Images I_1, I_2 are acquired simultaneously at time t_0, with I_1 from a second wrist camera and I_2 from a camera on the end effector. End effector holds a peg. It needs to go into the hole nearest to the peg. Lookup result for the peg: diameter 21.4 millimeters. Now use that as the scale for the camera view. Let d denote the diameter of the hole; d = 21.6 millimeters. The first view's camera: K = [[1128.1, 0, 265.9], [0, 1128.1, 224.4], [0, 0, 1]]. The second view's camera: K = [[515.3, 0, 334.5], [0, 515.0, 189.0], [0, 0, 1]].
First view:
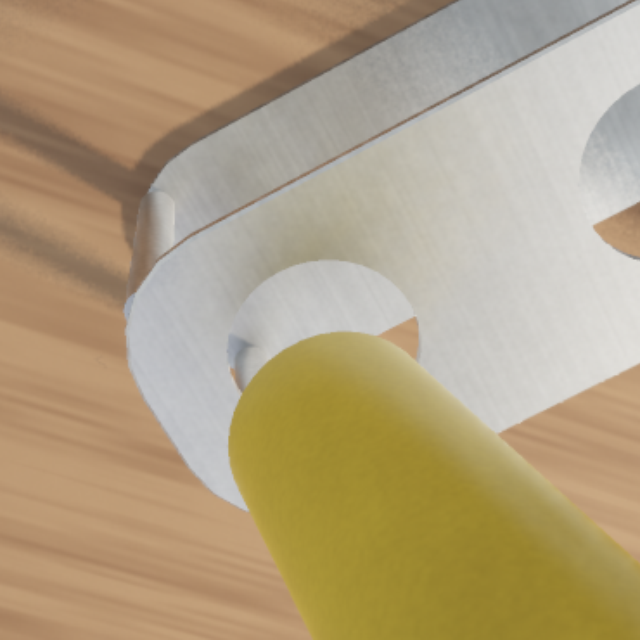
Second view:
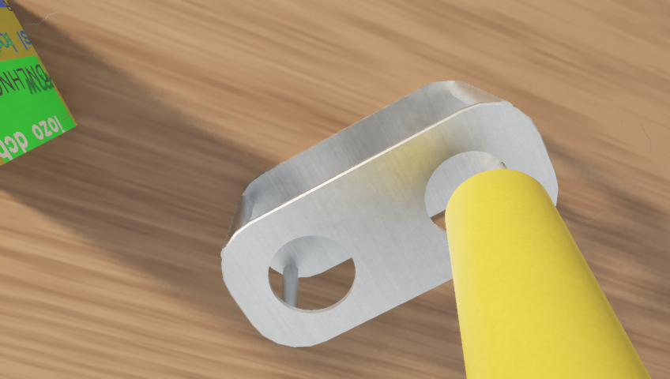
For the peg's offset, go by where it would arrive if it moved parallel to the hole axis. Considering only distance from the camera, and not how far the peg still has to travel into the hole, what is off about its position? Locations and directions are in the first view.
It is too far from the camera

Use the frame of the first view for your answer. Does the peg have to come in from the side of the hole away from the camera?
Yes

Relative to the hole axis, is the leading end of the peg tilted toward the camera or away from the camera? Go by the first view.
away

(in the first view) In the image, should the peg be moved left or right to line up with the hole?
Right

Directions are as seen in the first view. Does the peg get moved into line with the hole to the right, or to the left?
right
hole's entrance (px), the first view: x=324, y=351
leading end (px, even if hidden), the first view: x=329, y=428
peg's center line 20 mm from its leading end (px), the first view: x=400, y=522
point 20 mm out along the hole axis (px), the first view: x=347, y=443
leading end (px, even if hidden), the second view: x=496, y=211
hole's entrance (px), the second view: x=469, y=195
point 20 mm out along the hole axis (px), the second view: x=500, y=229
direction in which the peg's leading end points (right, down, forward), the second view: [0.12, -0.43, 0.89]
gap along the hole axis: 14 mm
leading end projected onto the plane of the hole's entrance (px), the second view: x=474, y=189
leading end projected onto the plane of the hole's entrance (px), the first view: x=314, y=363

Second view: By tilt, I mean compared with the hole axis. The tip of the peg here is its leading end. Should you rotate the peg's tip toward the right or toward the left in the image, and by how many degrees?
Toward the left, 11°

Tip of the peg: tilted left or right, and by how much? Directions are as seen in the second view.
Right by 11°
